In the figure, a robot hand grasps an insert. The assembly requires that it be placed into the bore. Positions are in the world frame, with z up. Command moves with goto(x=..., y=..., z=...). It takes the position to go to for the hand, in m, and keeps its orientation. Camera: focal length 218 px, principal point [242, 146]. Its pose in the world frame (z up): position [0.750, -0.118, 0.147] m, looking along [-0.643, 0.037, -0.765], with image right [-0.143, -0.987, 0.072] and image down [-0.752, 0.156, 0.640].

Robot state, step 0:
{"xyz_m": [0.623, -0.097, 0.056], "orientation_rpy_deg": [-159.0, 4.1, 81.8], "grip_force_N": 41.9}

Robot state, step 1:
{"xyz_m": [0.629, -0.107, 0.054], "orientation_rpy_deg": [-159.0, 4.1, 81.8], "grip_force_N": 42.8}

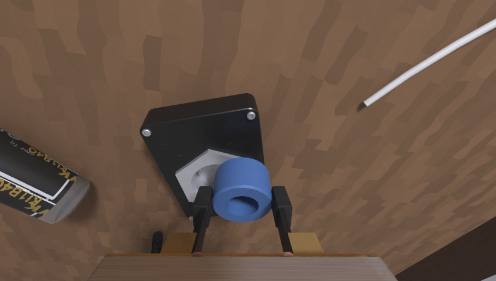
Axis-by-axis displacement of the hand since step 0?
[0.006, -0.010, -0.002]
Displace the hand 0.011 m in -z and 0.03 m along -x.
goto(x=0.599, y=-0.107, z=0.043)
